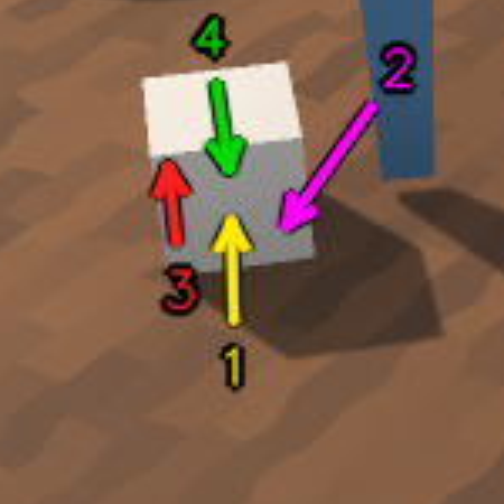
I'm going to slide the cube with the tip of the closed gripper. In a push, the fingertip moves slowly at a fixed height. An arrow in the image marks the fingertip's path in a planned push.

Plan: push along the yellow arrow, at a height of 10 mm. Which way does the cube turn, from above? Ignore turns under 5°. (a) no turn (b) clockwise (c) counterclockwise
a
